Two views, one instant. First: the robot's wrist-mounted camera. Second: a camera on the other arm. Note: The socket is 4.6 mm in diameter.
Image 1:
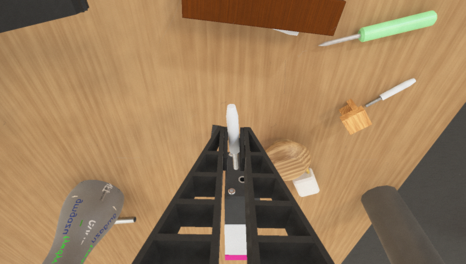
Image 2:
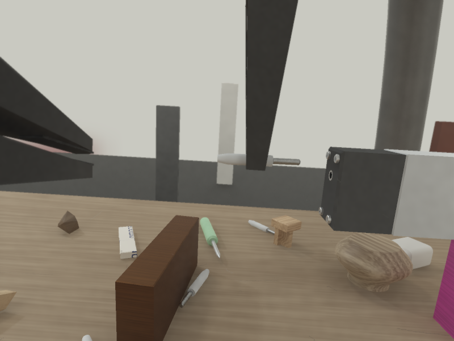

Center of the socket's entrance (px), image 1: (242, 179)
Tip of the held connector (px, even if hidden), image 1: (236, 168)
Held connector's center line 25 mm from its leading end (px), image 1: (234, 142)
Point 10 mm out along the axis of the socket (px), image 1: (243, 171)
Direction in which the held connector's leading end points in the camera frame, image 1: [0.06, 0.77, 0.64]
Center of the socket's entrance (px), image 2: (330, 175)
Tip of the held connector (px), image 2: (299, 162)
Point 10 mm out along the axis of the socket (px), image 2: (315, 174)
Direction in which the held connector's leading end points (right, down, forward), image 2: [1.00, 0.04, 0.05]
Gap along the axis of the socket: 22.8 mm
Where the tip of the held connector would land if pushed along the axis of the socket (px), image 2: (335, 164)
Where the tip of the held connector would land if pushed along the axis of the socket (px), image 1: (235, 187)
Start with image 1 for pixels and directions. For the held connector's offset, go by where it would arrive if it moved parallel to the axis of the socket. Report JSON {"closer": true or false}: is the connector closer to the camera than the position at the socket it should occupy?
{"closer": true}
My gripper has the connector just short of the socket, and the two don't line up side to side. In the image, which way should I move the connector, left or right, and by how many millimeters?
Right, 5.3 mm
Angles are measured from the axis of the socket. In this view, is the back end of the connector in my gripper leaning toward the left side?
Yes
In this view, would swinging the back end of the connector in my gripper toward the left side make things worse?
Yes
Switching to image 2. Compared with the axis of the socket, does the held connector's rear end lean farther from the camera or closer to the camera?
Closer
